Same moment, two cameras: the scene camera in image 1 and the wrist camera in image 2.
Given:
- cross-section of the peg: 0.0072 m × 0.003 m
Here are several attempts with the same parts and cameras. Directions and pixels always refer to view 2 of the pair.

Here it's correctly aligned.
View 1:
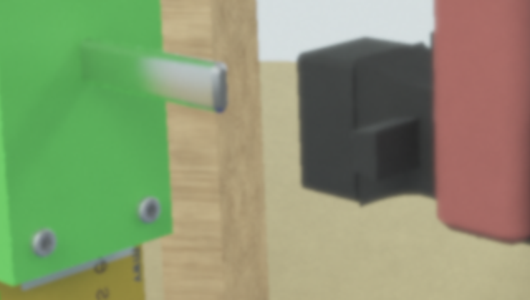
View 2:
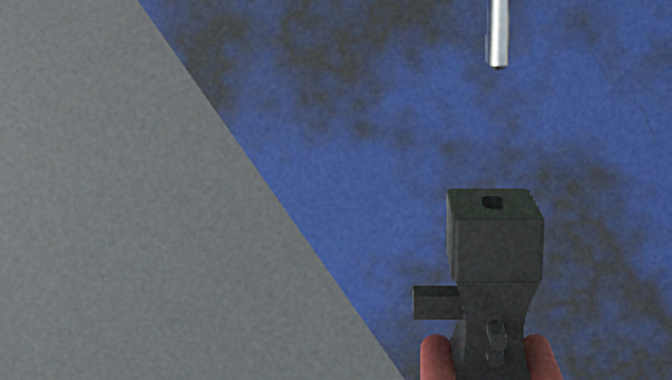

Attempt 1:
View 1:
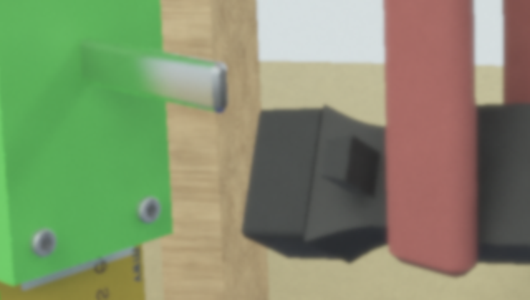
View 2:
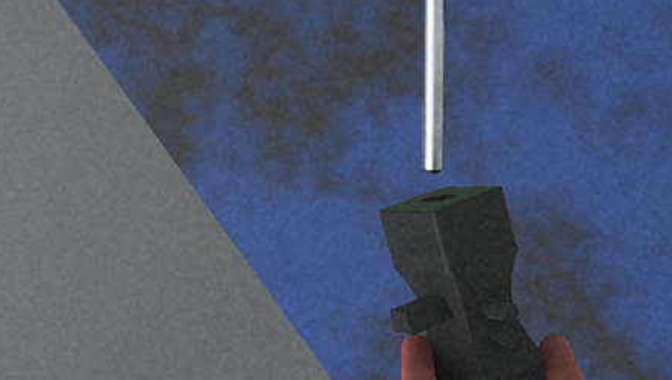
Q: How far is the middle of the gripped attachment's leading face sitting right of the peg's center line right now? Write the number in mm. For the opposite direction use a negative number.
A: 0.9
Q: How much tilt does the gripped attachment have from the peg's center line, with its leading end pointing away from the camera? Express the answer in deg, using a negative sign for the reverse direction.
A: 6
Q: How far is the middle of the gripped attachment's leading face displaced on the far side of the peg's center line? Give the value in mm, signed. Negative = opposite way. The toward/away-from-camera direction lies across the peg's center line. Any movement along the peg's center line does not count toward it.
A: 12.8
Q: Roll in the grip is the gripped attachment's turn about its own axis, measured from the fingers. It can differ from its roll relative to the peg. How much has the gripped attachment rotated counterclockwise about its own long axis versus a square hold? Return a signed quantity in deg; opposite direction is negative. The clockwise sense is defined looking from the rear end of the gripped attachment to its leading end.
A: -30
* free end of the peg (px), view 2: [432, 169]
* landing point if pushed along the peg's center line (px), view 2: [438, 150]
